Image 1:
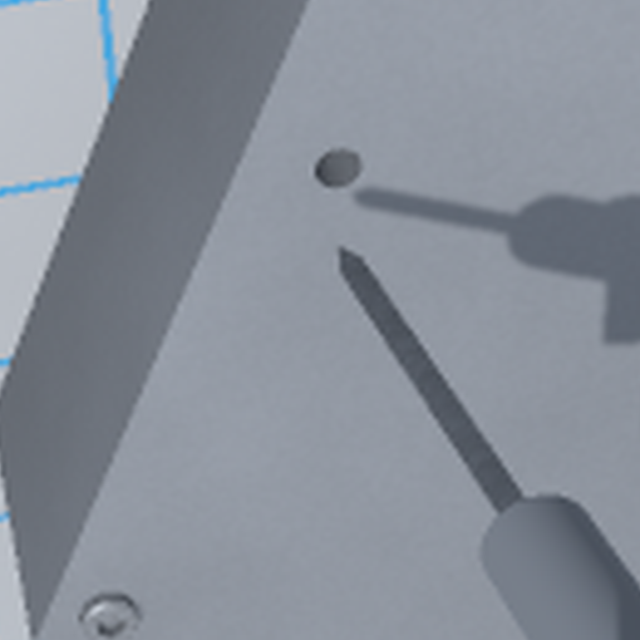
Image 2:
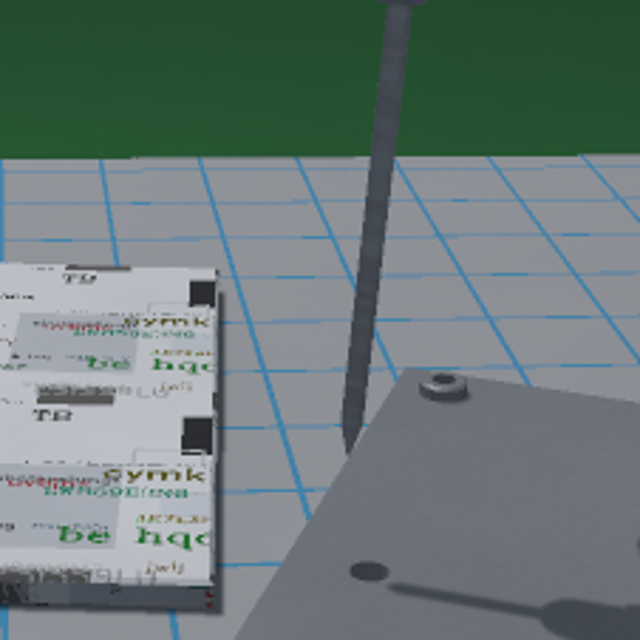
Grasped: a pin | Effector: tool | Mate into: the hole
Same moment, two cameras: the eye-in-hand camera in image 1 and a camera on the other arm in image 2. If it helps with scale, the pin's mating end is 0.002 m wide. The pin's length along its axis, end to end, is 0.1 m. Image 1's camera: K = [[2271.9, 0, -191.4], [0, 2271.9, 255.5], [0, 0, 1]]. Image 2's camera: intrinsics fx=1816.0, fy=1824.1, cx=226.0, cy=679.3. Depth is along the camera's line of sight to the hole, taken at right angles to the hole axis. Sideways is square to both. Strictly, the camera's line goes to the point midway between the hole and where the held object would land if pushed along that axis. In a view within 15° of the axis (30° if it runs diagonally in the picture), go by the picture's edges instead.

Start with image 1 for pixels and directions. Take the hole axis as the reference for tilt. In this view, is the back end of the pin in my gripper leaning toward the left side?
No
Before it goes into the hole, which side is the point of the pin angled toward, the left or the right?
It's angled toward the left.
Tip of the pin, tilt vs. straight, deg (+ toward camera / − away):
-5°
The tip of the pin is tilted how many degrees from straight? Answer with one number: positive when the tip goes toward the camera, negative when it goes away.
-5°
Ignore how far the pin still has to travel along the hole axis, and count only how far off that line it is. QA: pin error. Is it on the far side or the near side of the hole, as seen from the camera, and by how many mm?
Near side, 1.3 mm
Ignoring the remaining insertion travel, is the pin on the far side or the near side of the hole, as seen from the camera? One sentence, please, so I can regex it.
It is on the near side.
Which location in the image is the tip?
(340, 248)
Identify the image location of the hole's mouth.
(338, 168)
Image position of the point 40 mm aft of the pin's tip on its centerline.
(542, 551)
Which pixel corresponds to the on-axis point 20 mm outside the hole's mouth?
(404, 315)
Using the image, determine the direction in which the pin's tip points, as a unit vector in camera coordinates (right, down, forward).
[-0.09, -0.45, 0.89]
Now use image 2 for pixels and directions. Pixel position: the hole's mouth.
(369, 571)
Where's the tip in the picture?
(348, 455)
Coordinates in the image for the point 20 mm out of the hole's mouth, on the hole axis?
(385, 366)
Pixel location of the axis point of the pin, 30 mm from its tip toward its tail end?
(389, 100)
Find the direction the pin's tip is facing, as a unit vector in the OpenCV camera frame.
[-0.08, 0.90, 0.44]
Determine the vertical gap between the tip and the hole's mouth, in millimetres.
11.4 mm
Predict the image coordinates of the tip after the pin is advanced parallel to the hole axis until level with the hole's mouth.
(340, 569)
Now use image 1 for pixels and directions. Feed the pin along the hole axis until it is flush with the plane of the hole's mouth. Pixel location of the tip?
(305, 168)
